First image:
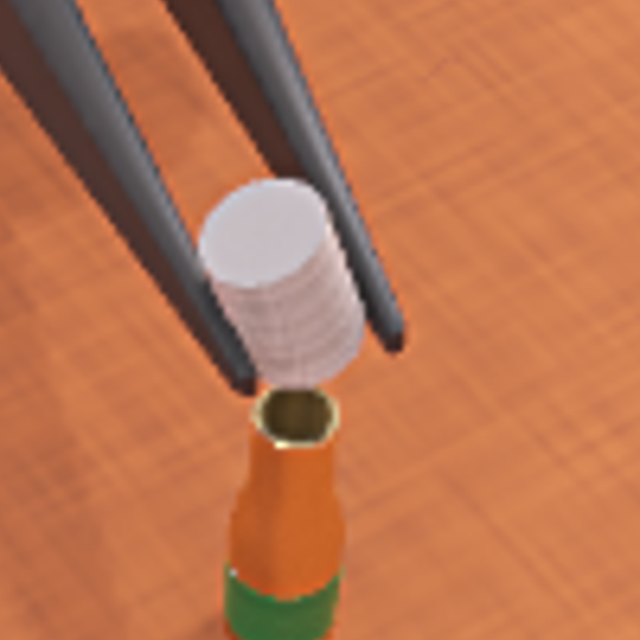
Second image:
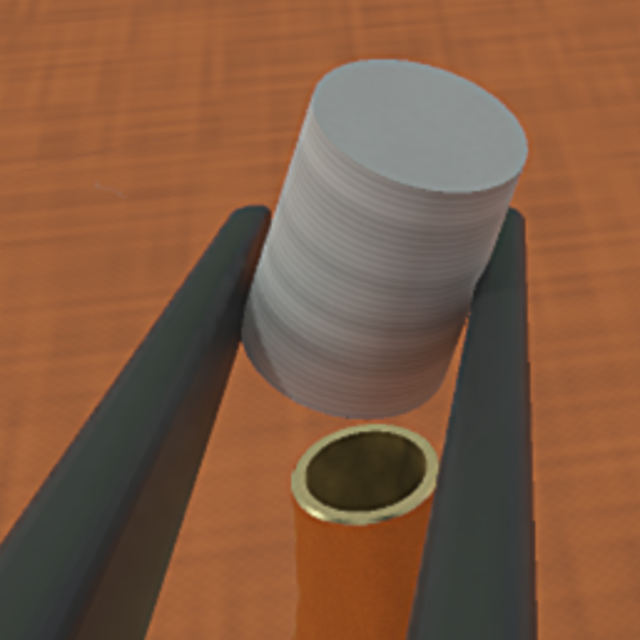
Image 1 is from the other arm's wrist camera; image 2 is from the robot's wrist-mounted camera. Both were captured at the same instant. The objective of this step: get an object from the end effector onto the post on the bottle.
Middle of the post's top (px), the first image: [296, 413]
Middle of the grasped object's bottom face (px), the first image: [305, 337]
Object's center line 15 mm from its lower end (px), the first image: [275, 265]
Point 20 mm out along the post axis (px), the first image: [305, 309]
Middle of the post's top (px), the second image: [366, 470]
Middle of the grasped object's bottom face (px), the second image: [344, 345]
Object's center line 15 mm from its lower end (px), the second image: [397, 192]
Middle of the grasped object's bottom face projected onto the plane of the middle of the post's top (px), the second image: [351, 482]
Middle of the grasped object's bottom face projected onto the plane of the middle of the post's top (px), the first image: [299, 404]
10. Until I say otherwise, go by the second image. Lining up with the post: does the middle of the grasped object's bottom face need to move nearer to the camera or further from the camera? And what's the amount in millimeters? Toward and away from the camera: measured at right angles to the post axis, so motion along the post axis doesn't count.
1.2 mm further
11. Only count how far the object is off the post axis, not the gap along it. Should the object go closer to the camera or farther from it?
Farther
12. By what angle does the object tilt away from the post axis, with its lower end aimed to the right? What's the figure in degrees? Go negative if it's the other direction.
-18
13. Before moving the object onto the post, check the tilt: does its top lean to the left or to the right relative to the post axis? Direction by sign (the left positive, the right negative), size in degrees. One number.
-18
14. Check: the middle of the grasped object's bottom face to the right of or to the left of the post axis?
Left
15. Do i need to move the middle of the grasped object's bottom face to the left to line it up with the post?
No
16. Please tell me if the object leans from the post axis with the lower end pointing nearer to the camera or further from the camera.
Further
